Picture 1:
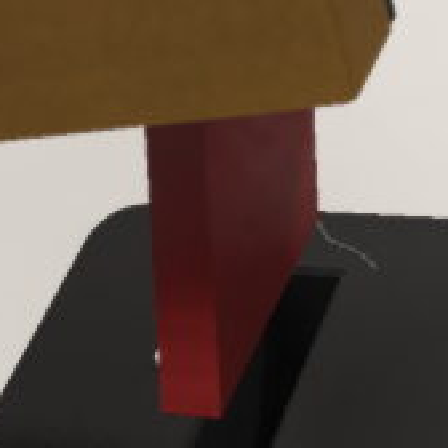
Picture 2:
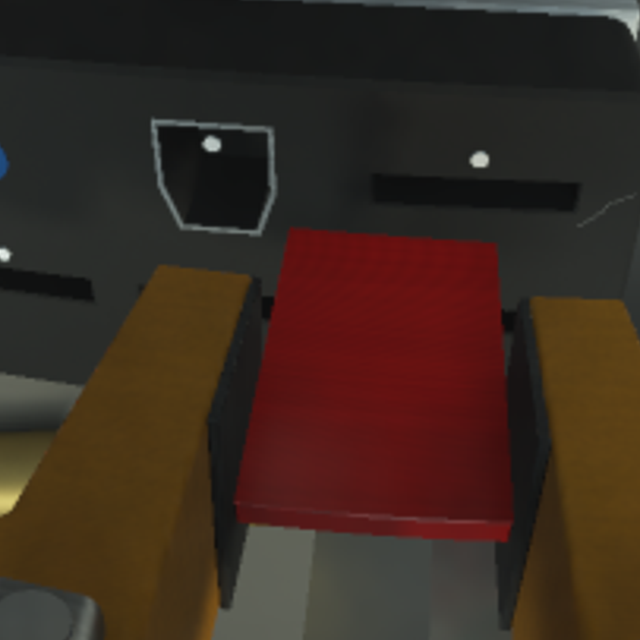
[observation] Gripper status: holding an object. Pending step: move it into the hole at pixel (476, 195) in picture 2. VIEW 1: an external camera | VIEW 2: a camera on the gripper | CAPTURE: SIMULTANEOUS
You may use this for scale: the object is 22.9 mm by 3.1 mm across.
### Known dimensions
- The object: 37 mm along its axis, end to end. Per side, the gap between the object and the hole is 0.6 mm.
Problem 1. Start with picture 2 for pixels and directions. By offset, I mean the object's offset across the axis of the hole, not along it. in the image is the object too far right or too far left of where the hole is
too far left

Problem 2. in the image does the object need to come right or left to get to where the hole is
right

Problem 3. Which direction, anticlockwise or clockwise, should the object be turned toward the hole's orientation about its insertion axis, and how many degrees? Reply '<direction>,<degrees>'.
anticlockwise,2

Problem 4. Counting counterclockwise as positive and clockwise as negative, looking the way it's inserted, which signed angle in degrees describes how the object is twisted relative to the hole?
-2°

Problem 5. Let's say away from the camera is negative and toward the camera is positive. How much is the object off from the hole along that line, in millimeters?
-1 mm

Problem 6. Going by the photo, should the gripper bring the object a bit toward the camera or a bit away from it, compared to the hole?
A bit toward the camera, 1 mm.

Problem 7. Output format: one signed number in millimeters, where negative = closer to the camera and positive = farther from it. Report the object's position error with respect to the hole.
1
